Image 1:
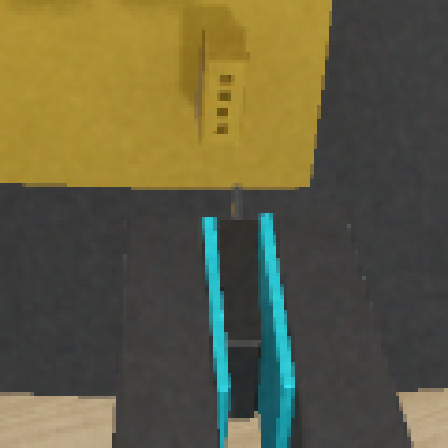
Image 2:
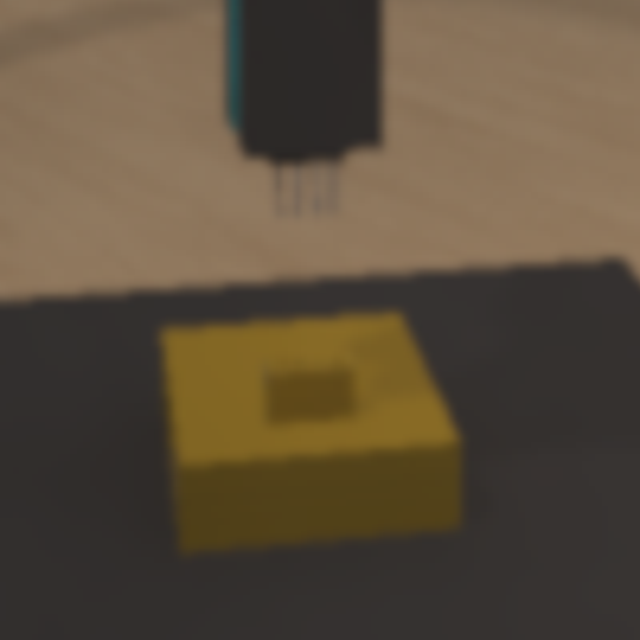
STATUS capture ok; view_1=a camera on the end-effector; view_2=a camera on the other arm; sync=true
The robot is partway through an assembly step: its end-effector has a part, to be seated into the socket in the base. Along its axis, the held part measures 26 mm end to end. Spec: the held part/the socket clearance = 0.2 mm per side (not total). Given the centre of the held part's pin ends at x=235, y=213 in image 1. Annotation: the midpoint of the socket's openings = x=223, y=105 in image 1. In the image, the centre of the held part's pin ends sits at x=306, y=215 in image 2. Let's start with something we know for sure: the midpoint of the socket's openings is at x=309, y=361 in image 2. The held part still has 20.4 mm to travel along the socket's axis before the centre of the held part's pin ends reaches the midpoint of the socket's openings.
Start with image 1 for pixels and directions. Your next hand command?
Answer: Swing the part's back end 2° right, pivoting on its leading end. Twist it 3° clockwise, as seen from its back end. Then guide it straight in.
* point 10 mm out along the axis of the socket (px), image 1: x=228, y=155
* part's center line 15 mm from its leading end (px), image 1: x=237, y=305
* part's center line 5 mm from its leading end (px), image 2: x=306, y=179
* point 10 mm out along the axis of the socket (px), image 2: x=308, y=289
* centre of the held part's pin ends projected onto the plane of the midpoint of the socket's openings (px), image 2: x=308, y=361
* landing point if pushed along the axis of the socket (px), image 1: x=224, y=106
